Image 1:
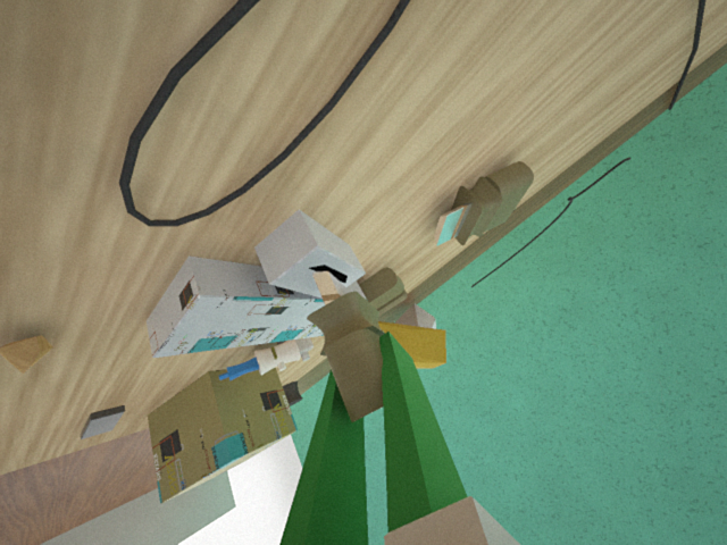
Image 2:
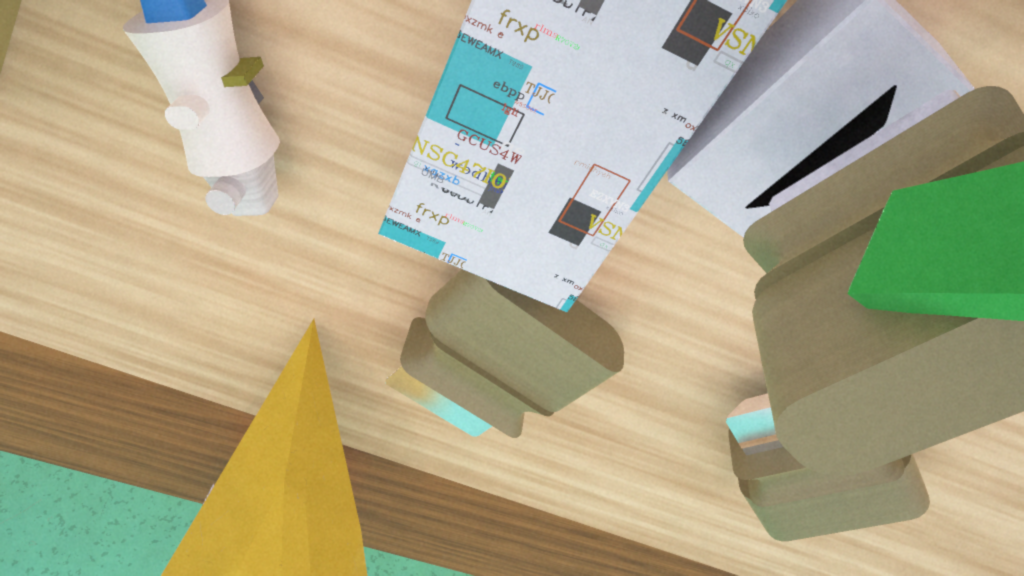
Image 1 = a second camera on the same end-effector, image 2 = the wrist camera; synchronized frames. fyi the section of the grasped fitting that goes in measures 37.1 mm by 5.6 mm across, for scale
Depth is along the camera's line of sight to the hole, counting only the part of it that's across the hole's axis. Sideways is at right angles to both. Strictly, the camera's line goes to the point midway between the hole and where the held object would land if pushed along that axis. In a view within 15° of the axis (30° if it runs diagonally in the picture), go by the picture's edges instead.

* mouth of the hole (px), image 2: (823, 158)
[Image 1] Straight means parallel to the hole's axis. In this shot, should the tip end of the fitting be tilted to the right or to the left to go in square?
It should be tilted to the left.
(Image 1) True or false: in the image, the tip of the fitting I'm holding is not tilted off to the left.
True
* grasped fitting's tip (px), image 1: (332, 282)
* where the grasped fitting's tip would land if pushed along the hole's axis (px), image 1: (326, 270)
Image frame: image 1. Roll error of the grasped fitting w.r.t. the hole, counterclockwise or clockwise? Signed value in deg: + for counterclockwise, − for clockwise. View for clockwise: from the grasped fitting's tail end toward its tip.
-10
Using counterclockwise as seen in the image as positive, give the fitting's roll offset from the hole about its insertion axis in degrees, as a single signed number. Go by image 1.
-10
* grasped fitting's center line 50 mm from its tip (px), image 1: (376, 379)
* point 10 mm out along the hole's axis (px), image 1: (341, 289)
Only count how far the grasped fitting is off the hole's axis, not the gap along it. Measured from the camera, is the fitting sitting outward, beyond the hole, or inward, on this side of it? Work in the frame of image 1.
Inward
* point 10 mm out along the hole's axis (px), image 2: (833, 184)
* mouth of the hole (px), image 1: (332, 273)
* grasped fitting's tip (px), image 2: (861, 156)
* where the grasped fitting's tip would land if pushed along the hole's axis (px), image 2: (852, 137)
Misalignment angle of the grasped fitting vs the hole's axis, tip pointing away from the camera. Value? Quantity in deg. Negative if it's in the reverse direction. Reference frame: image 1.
1
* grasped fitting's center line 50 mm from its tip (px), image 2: (948, 324)
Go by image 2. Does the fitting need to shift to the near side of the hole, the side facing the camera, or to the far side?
far
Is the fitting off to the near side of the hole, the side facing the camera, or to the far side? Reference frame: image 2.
near
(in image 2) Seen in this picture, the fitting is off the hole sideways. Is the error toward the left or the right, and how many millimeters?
Toward the right, 6.3 mm
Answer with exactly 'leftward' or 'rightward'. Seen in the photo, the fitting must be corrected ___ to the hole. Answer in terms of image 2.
leftward
